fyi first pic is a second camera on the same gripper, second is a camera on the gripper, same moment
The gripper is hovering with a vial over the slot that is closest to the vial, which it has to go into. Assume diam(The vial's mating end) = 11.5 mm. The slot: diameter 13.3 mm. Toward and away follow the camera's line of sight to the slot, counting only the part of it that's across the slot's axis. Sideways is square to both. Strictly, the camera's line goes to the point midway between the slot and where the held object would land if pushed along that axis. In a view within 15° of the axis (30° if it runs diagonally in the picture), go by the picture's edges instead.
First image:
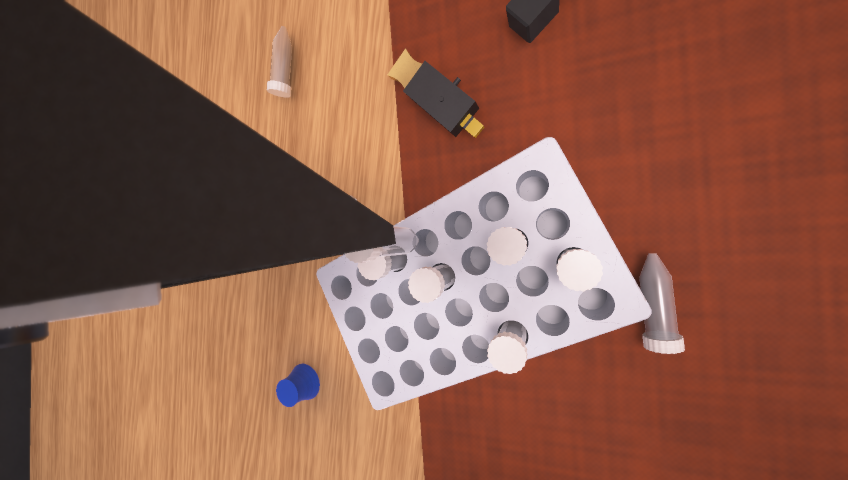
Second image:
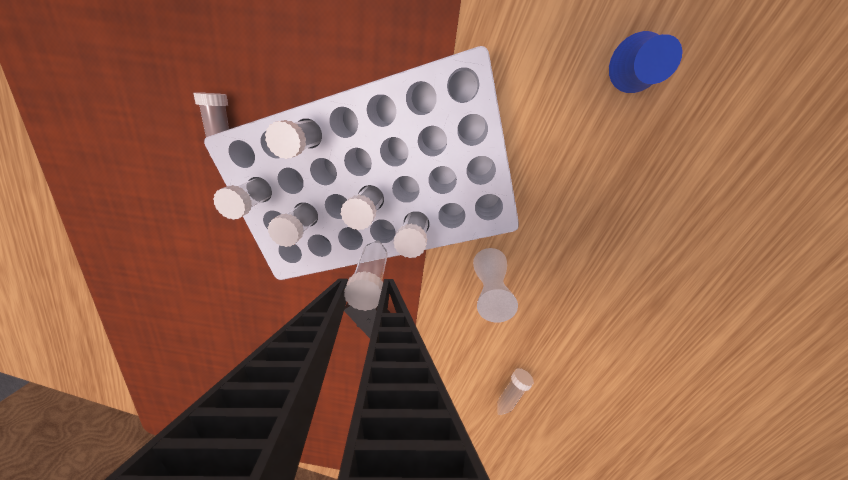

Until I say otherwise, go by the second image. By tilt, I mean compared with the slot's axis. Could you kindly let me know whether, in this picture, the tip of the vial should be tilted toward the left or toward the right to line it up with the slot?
The tip should be tilted toward the right.
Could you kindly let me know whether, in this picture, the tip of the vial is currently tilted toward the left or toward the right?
The tip is tilted toward the left.
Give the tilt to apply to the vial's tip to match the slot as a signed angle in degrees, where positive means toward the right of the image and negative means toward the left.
+7°
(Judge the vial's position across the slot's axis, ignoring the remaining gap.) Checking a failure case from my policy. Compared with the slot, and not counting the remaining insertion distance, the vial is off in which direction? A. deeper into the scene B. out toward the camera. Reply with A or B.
A
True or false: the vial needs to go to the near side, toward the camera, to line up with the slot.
True
